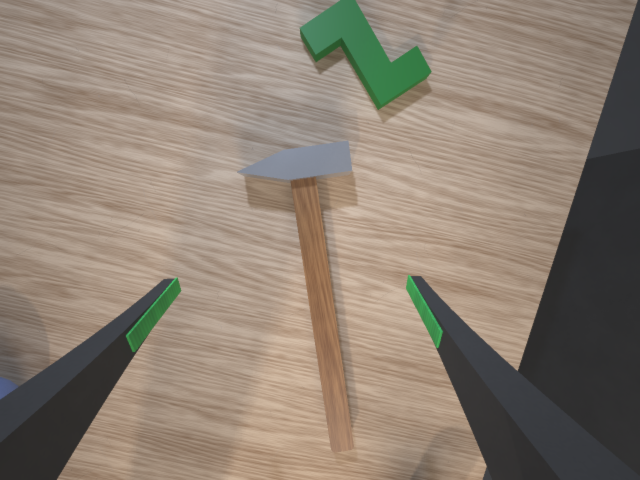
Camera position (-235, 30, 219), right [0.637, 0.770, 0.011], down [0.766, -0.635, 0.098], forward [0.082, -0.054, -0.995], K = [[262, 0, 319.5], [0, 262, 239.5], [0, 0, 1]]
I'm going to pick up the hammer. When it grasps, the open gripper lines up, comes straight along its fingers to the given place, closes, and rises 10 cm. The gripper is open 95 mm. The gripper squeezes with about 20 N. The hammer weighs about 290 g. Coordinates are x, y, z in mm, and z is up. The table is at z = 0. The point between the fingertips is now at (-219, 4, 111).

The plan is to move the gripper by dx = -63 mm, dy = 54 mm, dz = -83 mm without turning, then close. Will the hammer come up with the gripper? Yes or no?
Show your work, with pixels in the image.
Open fingertips: (237, 137) and (372, 136)
Their height above the table: 27 mm
Way in: clear.
Between the pads: nothing. They close 5 mm short of it.
Answer: No

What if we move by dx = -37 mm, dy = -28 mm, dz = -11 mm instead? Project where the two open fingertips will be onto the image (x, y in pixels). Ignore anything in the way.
(90, 254) and (299, 252)

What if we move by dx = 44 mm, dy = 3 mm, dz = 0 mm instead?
(255, 356) and (474, 353)

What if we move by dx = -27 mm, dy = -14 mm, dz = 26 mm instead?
(44, 268) and (346, 265)

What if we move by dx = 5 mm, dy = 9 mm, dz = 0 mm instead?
(204, 279) and (430, 277)

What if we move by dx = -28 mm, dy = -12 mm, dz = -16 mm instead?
(138, 245) and (339, 243)

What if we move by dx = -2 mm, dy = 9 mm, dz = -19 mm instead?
(210, 258) and (404, 256)

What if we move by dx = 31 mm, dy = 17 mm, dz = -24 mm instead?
(269, 296) and (453, 294)

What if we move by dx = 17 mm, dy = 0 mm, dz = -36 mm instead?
(234, 290) and (404, 288)
